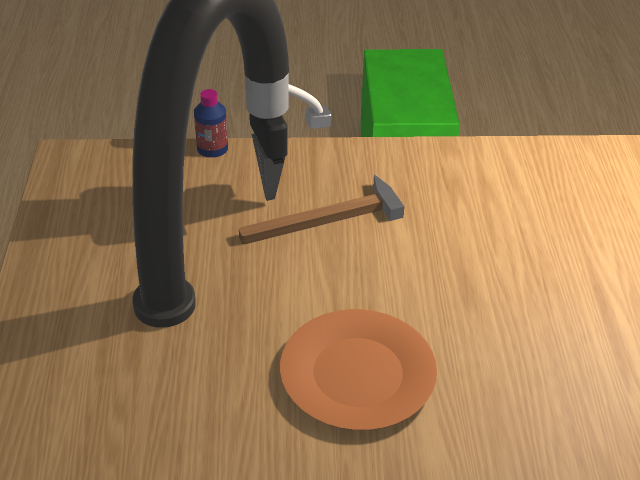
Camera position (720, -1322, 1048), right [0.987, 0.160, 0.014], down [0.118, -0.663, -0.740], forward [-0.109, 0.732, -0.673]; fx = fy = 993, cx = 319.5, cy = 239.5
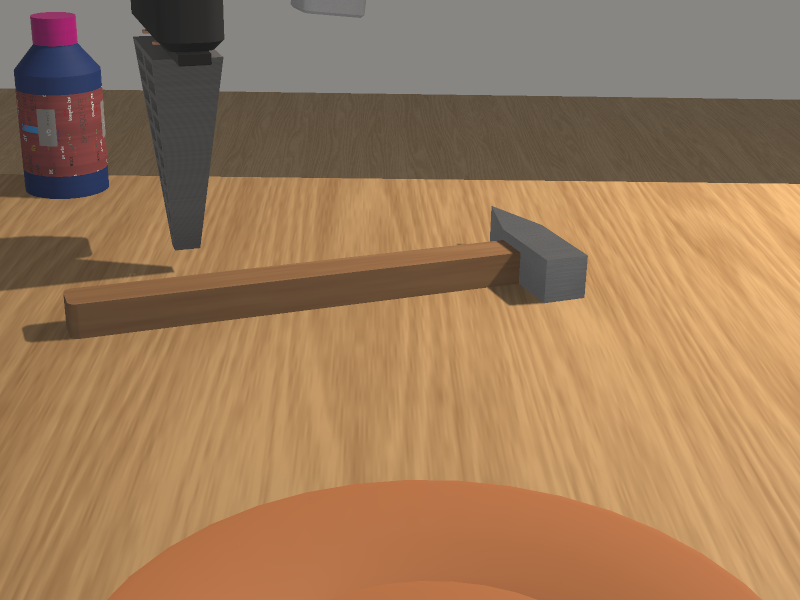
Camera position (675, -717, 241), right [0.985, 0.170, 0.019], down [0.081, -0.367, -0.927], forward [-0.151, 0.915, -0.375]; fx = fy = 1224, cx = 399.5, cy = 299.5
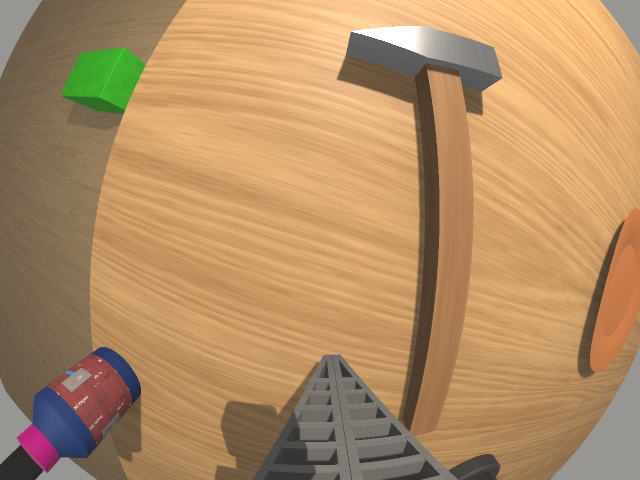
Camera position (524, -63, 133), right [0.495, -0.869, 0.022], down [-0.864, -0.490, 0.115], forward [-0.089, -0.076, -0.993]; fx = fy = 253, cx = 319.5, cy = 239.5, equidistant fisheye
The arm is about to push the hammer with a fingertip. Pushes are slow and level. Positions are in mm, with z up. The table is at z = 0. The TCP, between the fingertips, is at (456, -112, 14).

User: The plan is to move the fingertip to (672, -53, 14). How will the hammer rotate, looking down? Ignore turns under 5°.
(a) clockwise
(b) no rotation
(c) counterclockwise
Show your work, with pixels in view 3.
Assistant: The push goes from (331, 364) to (417, 10).
In view 3, it goes mostly up.
The center of mass is at (444, 82).
The push's line passes left of the center of mass.
Pushing up, left of the center of mass, turns it clockwise.
Answer: a

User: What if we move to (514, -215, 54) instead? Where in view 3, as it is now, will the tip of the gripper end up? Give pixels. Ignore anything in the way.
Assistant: (540, 370)
